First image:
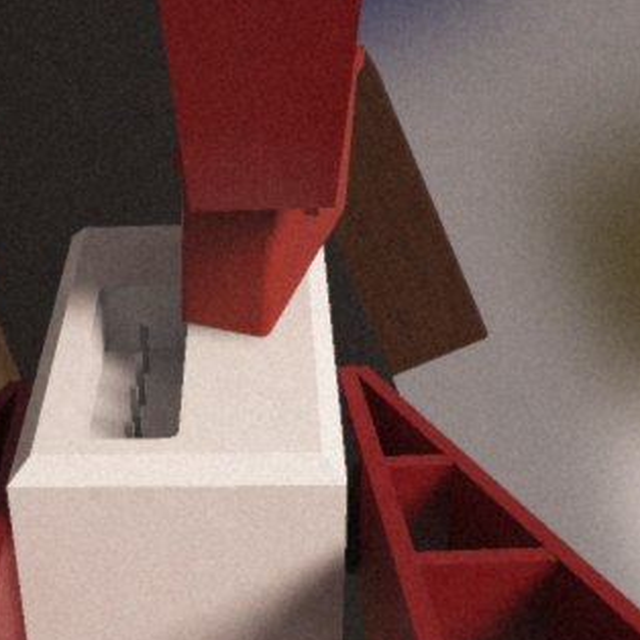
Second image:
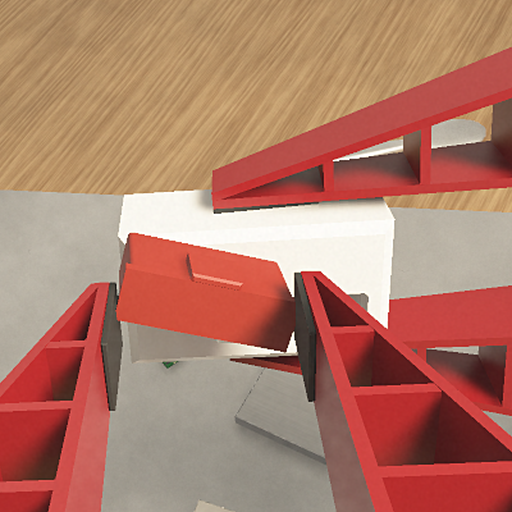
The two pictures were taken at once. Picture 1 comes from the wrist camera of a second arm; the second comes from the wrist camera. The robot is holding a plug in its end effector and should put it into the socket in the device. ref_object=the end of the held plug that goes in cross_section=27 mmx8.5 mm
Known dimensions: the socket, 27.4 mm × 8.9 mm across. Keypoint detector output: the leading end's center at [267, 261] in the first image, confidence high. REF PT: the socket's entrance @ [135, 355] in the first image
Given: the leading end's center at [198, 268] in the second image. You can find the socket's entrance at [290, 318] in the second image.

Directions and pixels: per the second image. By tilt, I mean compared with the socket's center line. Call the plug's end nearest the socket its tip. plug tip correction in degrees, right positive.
5
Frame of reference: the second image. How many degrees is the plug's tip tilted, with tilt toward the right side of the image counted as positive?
-5°
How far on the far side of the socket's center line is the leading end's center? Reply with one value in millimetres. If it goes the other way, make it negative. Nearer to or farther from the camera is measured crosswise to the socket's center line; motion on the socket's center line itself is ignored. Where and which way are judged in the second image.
-13.3
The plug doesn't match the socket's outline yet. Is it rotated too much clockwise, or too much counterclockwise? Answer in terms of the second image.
It's rotated too much clockwise.
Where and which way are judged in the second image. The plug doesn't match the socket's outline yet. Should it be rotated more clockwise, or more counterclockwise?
It should be rotated more counterclockwise.
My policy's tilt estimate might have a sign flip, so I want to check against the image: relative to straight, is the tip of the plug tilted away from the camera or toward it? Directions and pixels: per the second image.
The tip is tilted away from the camera.
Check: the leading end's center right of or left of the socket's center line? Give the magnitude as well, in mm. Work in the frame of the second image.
Left, 15.0 mm
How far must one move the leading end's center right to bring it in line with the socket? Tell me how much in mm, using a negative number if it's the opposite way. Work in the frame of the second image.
15.0
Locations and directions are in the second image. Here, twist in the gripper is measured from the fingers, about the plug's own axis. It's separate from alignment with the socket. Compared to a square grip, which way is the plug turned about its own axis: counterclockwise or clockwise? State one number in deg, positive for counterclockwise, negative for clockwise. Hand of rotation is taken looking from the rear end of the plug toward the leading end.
-18
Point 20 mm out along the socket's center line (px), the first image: [120, 139]
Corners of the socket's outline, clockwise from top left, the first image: [99, 287], [191, 285], [178, 438], [68, 439]
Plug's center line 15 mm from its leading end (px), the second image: [207, 305]
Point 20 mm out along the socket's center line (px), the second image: [304, 380]
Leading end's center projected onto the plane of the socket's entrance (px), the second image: [198, 265]
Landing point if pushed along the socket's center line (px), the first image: [267, 272]
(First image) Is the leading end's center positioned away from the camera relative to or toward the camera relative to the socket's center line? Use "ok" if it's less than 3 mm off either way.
Away
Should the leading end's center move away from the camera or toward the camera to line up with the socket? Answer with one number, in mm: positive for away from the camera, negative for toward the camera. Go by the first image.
-15.6
